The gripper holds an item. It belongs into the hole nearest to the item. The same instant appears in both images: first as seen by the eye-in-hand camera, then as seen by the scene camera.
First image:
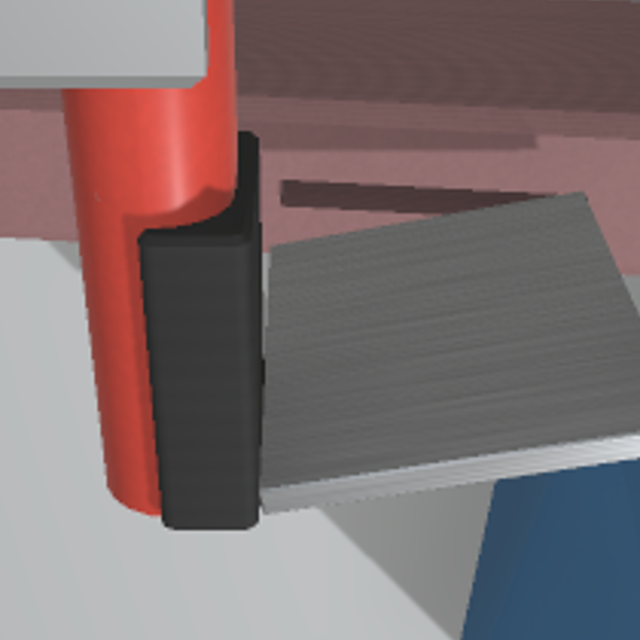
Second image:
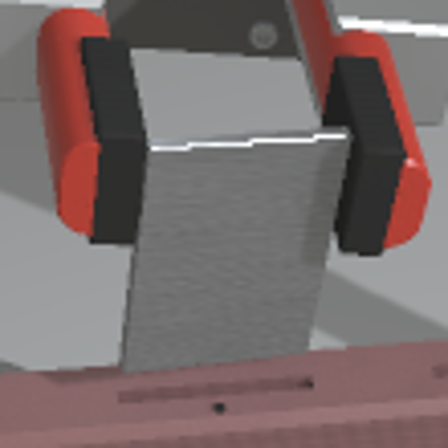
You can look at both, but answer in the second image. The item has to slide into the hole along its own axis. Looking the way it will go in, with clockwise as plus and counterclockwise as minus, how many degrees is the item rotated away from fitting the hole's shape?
-11°

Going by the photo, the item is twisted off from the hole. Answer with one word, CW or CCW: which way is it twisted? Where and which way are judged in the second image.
CCW

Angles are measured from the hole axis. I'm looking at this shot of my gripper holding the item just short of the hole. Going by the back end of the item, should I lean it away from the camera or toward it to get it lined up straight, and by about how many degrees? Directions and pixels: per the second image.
Toward the camera, 2°

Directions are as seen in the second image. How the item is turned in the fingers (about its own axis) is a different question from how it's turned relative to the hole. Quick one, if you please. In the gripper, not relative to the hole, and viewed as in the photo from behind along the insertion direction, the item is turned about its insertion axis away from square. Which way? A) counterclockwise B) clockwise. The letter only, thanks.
A

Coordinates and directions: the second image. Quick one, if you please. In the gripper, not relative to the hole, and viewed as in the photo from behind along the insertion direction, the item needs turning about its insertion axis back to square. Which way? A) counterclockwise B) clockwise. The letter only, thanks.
B

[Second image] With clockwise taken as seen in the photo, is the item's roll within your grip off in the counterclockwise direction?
Yes

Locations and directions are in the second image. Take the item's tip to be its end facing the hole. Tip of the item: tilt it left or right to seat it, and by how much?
Right by 8°
